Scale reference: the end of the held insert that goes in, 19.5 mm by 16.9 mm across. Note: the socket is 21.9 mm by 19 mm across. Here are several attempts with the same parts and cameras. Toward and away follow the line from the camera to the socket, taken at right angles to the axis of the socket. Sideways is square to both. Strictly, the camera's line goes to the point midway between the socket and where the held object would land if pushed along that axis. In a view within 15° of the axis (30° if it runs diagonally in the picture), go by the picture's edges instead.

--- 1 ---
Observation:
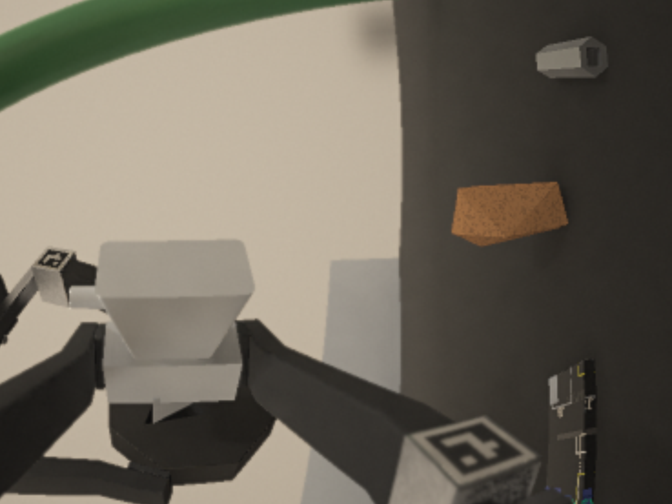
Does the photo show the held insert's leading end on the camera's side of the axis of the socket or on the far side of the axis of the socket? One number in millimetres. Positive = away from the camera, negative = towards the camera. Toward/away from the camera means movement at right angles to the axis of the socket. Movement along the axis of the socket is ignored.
-2
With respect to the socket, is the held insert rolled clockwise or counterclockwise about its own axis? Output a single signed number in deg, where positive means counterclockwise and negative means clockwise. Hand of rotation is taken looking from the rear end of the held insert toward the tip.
20
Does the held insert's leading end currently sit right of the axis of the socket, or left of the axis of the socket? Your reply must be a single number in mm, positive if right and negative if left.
-1
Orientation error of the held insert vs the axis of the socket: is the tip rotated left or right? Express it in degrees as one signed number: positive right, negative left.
0

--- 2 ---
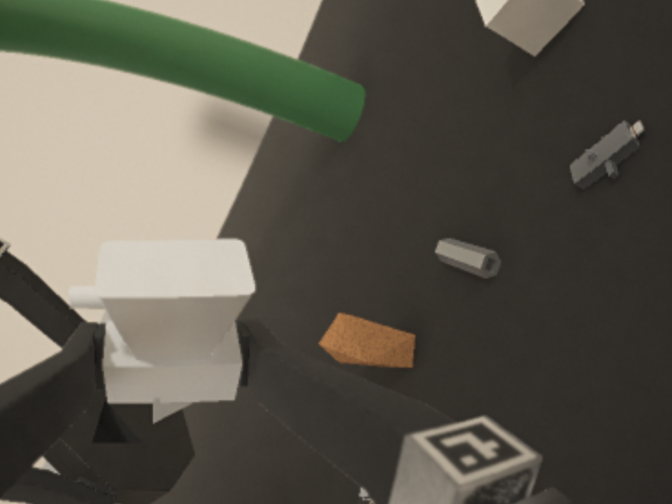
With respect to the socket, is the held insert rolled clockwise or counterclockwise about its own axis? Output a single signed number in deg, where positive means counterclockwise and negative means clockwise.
11
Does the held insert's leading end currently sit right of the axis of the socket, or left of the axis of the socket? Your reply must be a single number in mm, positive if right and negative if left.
6
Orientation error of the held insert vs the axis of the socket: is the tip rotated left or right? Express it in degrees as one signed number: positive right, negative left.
23
